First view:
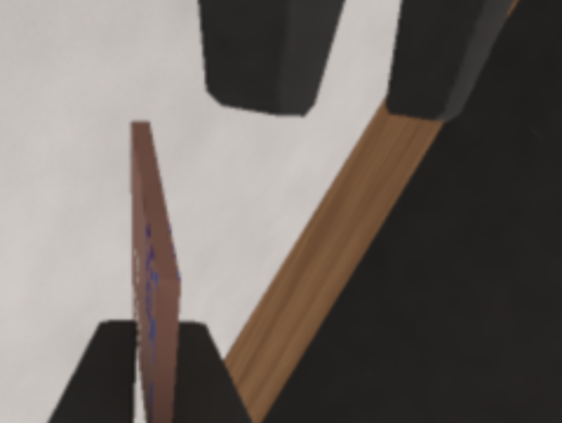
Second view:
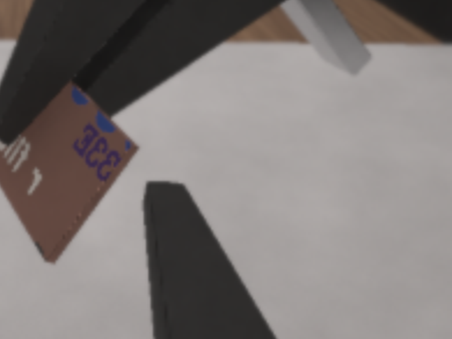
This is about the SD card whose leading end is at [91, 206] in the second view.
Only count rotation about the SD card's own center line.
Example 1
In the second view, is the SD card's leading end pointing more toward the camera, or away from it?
toward
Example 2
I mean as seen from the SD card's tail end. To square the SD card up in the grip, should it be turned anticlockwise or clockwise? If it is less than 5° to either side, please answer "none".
anticlockwise
